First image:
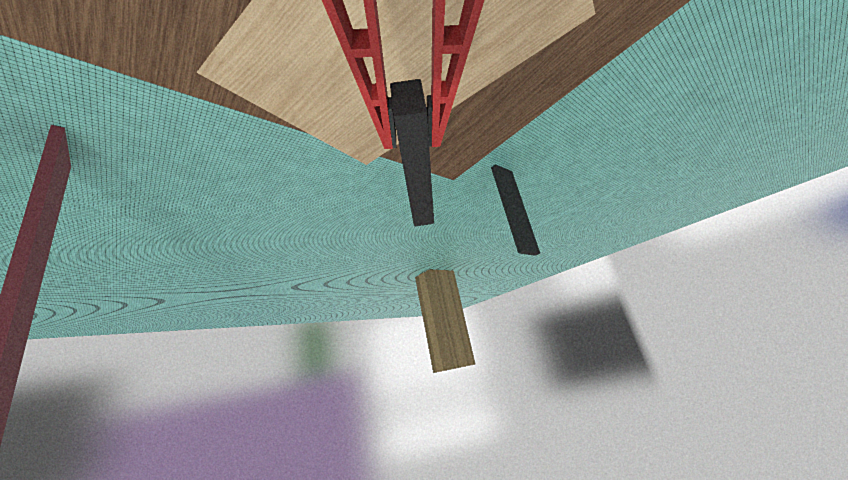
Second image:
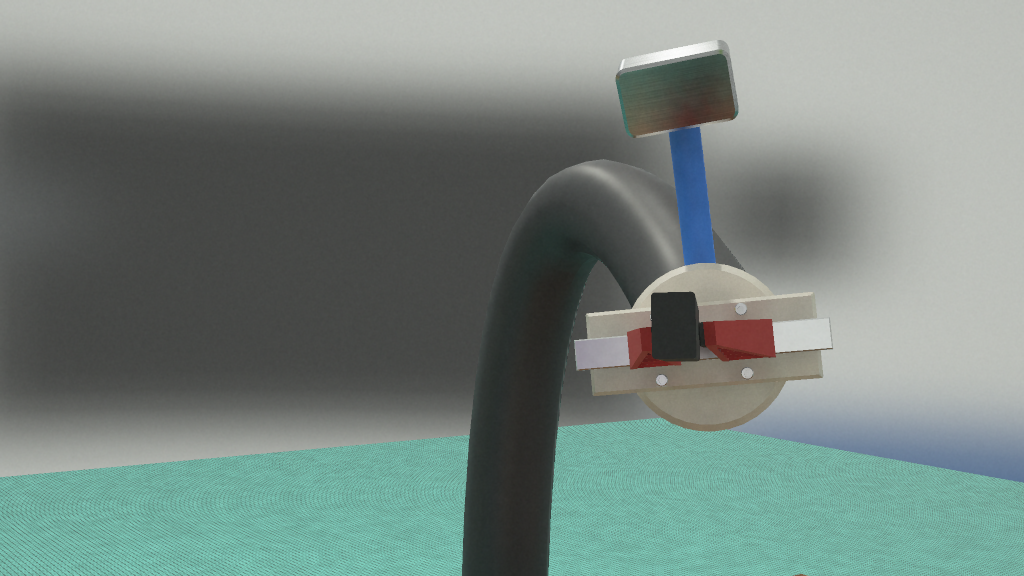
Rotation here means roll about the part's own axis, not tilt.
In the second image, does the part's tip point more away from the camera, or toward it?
toward
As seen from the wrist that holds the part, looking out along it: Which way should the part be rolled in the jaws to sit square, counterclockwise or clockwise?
clockwise
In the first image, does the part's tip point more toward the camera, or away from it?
away
